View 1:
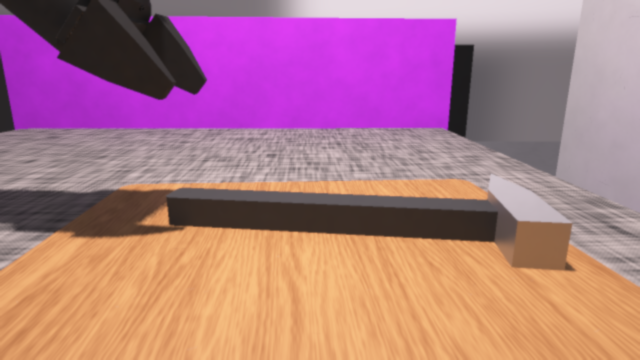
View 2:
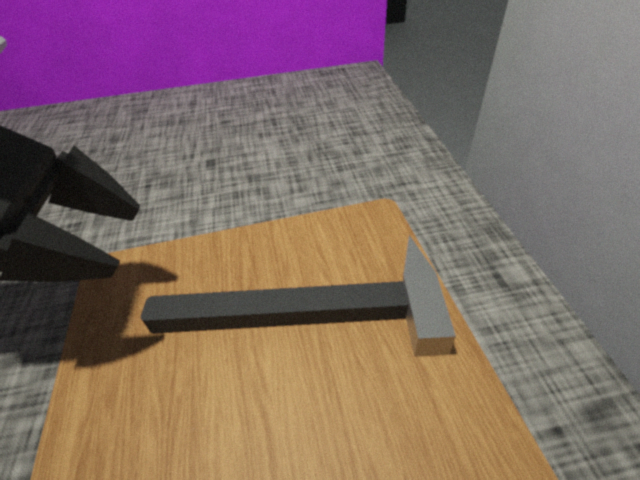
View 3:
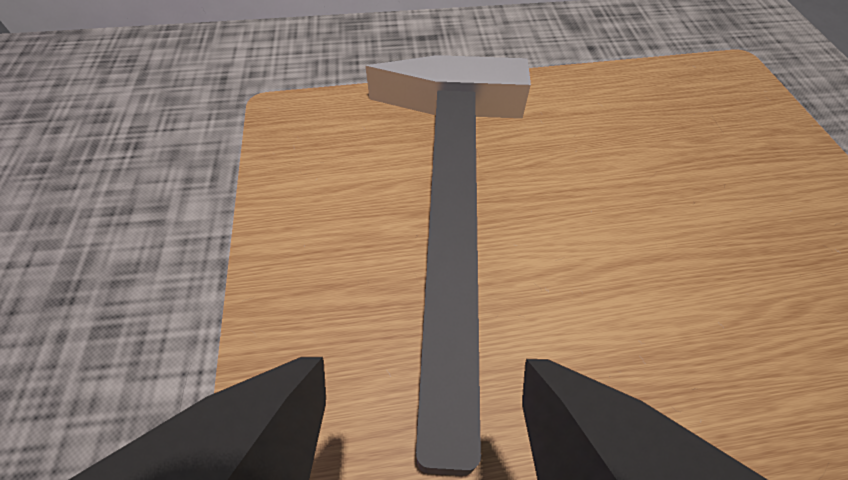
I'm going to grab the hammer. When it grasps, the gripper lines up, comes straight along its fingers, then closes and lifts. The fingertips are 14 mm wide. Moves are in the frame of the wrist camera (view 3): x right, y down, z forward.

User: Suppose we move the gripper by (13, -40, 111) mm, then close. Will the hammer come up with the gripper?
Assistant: No

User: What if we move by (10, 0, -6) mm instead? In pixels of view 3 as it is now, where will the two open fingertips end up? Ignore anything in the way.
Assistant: (356, 386) and (564, 388)

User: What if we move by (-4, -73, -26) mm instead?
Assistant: (281, 80) and (534, 82)
